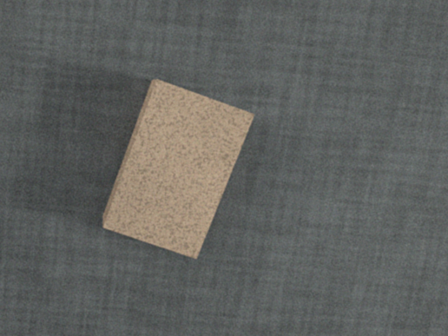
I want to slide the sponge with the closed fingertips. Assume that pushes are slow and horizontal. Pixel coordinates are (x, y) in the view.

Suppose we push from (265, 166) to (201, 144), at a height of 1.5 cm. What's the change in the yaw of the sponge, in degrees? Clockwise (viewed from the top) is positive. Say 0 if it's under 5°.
-22

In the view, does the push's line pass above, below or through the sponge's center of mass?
Above it

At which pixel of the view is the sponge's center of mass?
(174, 168)

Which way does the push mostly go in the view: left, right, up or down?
left
